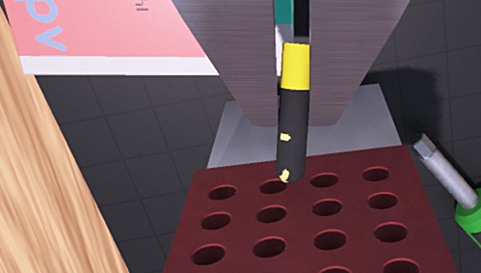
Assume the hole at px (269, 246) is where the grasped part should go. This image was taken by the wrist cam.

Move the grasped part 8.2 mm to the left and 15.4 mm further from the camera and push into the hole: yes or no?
No. That move goes the wrong way. Swing the grasped part's tail end 13.1 degrees to the left and 13.4 degrees nearer to the camera, pivoting on its tip. Shift the grasped part 8.2 mm to the left and 15.4 mm nearer to the camera. Then slide it straight in.
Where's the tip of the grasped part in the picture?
(289, 182)
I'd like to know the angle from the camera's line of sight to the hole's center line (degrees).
55.1 degrees
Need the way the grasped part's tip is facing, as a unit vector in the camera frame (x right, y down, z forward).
[-0.09, 0.95, 0.29]
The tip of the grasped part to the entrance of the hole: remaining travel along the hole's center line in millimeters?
8.6 mm
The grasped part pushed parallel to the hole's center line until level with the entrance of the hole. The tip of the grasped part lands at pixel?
(294, 209)
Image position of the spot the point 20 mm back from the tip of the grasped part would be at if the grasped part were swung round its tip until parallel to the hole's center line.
(277, 113)
